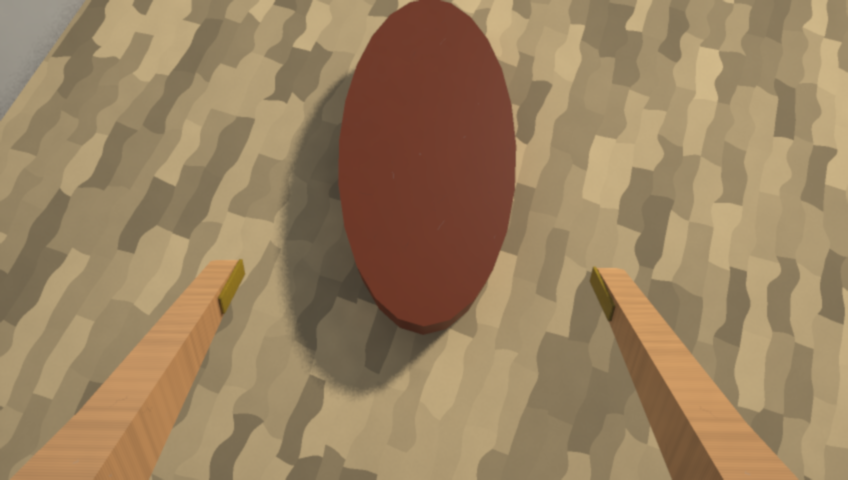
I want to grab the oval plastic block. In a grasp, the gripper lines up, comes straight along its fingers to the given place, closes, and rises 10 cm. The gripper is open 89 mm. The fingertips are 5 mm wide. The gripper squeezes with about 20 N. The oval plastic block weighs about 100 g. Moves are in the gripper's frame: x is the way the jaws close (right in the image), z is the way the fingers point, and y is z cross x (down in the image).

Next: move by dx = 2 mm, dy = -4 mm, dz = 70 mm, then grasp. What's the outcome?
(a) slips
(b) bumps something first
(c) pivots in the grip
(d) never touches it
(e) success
e

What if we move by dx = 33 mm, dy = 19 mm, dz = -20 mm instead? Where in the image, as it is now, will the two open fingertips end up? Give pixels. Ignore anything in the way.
(368, 381) and (733, 387)

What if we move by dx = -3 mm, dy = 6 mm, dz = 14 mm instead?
(251, 254) and (562, 261)

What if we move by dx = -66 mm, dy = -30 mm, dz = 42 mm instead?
(47, 95) and (350, 102)

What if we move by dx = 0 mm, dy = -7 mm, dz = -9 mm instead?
(228, 265) and (606, 273)

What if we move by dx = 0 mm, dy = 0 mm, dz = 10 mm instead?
(255, 246) and (581, 253)

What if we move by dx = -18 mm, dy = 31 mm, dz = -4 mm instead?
(192, 364) and (508, 370)

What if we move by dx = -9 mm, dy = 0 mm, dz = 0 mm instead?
(210, 265) and (557, 273)

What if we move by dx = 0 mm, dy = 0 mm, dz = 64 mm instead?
(297, 166) and (542, 172)
